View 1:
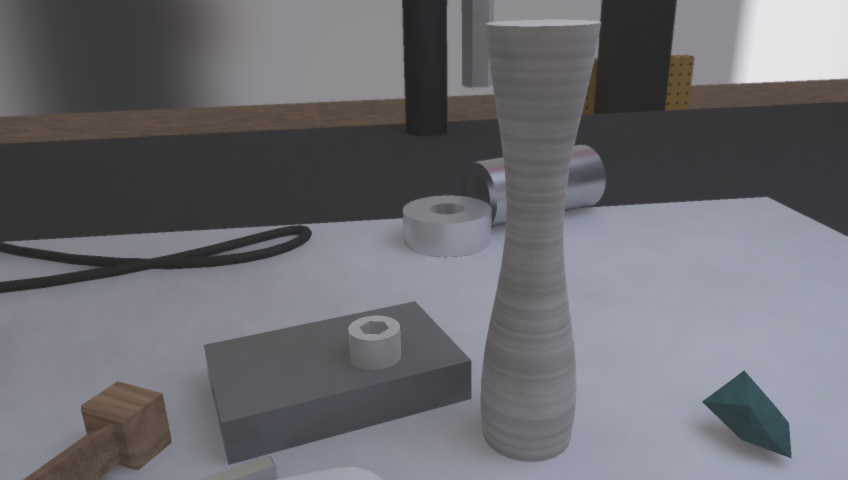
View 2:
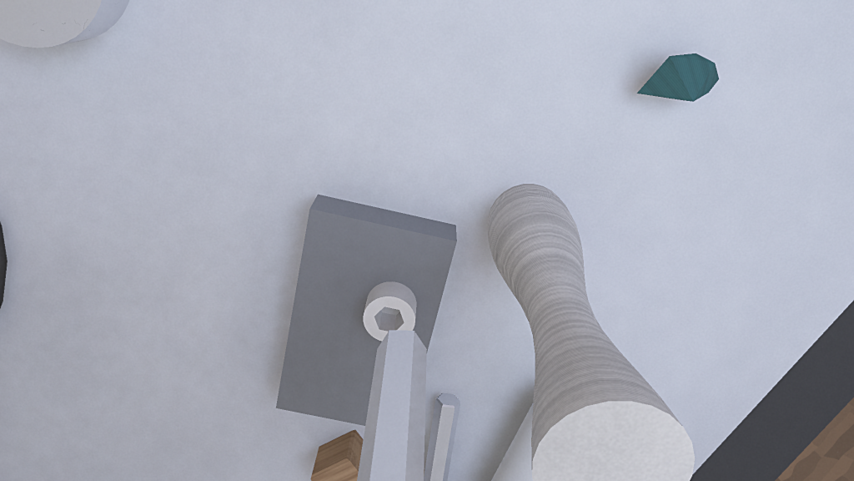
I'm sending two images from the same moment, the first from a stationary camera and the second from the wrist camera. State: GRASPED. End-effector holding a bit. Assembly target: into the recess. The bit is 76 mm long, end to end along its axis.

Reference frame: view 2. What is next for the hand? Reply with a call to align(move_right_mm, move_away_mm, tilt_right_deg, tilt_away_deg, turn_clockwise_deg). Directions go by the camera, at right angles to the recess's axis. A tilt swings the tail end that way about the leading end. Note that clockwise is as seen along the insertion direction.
align(-4.1, 37.3, 0, 0, 13)
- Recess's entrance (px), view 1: [374, 327]
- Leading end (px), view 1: [477, 86]
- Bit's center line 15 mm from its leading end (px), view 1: [477, 36]
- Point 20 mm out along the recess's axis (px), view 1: [371, 272]
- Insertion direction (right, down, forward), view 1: [0.02, 0.93, 0.36]
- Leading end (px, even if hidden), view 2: [402, 347]
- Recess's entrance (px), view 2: [389, 319]
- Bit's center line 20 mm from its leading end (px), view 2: [396, 411]
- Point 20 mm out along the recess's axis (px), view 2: [384, 352]
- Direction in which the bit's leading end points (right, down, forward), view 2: [0.01, -0.39, 0.92]
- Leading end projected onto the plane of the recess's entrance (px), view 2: [415, 215]
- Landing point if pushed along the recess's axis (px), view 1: [476, 306]
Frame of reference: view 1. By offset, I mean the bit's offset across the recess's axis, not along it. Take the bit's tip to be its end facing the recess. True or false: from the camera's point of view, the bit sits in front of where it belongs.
False
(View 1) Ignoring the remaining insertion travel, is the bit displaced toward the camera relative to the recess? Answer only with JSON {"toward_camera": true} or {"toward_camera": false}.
{"toward_camera": false}
